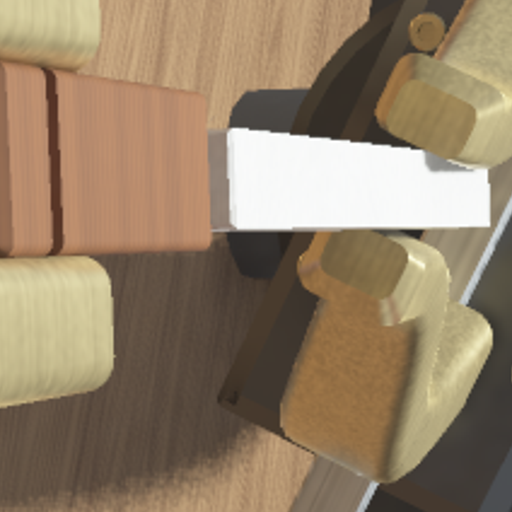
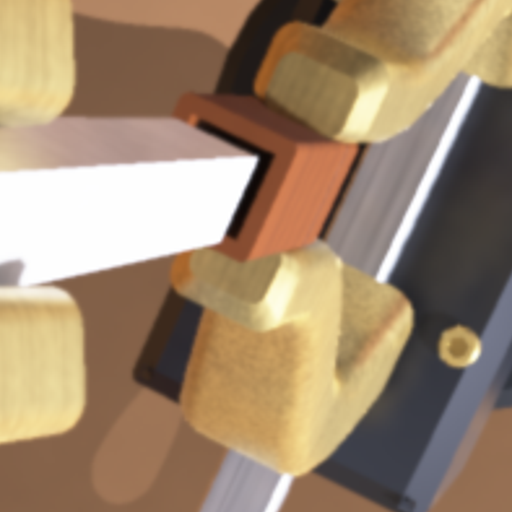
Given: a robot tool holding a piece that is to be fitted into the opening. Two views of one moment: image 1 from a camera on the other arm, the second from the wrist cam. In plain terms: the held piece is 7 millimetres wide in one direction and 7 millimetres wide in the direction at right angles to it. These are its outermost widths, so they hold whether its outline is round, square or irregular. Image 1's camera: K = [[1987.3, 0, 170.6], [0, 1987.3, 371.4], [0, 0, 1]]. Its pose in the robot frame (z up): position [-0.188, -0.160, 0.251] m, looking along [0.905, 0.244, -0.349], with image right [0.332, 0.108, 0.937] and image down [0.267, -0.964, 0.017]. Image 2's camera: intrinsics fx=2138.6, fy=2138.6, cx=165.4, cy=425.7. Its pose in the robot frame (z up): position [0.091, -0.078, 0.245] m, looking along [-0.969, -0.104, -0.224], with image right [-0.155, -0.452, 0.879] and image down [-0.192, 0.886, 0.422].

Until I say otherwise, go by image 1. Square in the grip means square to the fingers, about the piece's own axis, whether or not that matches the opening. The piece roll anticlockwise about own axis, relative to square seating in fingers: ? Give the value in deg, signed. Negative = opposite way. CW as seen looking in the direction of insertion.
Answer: -28

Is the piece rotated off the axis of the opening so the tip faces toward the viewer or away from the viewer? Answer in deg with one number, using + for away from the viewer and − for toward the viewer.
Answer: 0

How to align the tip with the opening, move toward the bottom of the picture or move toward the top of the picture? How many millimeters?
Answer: 0 mm

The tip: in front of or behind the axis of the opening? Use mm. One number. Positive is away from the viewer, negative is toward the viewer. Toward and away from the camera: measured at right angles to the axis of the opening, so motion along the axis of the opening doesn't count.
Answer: -1

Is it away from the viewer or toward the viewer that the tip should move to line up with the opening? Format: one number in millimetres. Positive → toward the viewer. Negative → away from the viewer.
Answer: -1

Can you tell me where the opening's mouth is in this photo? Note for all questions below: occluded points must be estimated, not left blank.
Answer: (135, 175)

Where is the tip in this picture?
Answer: (187, 180)

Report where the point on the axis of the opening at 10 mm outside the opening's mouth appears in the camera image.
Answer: (192, 178)

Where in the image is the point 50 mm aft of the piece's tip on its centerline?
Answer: (393, 190)

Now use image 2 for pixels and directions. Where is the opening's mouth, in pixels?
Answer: (214, 177)

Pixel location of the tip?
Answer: (198, 180)

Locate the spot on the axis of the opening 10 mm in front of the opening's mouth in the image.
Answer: (183, 180)

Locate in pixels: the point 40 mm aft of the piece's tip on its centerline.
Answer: (35, 196)

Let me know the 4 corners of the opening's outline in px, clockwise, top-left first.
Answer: (191, 114), (276, 154), (236, 240), (153, 200)

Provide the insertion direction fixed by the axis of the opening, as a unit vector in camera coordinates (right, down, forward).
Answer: [0.26, -0.13, 0.96]

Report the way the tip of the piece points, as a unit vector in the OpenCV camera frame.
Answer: [0.25, -0.13, 0.96]

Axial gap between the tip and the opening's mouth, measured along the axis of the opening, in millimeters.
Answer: 8 mm

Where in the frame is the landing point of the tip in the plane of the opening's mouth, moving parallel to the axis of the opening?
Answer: (221, 177)

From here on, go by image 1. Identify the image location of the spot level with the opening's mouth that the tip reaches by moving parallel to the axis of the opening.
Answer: (143, 178)

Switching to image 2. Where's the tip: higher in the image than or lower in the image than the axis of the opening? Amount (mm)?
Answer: 0 mm

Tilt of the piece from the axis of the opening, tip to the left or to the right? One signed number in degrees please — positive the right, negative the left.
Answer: 0
